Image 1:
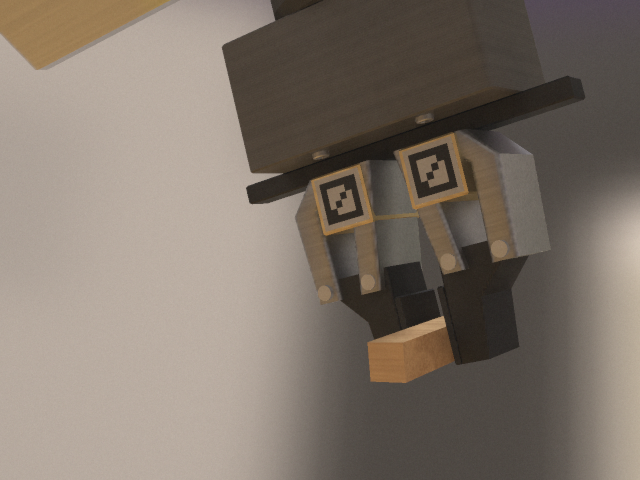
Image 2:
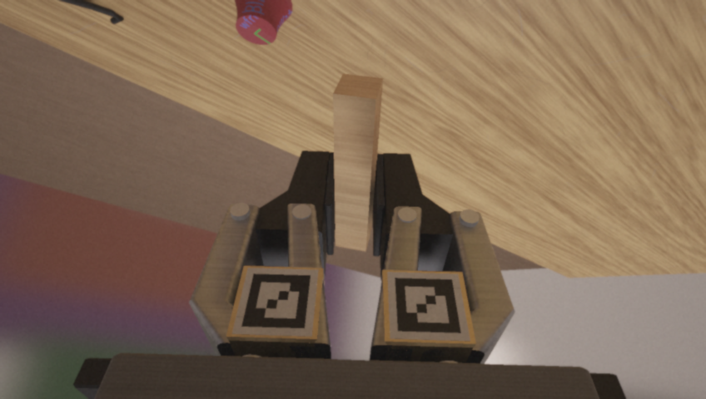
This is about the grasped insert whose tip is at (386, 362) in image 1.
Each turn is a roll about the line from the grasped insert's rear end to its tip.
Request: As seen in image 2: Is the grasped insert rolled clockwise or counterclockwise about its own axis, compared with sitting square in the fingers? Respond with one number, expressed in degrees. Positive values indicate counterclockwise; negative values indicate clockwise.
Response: -11

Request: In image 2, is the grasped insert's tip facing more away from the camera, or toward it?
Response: toward

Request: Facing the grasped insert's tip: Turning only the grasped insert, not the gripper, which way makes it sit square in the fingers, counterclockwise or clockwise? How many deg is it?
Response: counterclockwise, 11°

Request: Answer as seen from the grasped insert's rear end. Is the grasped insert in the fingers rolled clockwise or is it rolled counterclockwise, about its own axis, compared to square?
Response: counterclockwise
